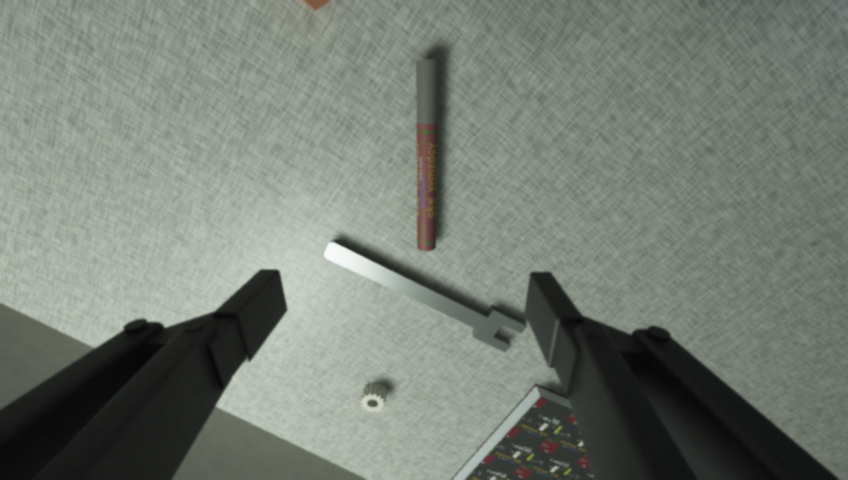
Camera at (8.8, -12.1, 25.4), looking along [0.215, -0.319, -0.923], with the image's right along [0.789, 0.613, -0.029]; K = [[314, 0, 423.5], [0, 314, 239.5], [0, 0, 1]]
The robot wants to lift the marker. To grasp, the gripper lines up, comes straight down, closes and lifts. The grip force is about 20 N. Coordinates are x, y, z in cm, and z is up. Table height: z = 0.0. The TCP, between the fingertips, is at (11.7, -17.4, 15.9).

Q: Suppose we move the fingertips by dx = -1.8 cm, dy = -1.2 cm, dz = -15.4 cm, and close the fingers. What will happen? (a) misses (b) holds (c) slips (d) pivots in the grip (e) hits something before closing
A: b

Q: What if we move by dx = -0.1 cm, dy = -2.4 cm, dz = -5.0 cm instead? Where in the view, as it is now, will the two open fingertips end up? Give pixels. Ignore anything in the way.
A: (302, 269) and (465, 271)

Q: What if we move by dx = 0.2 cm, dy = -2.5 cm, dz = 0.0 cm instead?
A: (258, 335) and (482, 339)

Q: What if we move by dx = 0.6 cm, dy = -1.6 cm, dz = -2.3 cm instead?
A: (300, 294) and (494, 297)

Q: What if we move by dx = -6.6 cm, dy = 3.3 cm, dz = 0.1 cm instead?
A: (126, 82) and (438, 80)
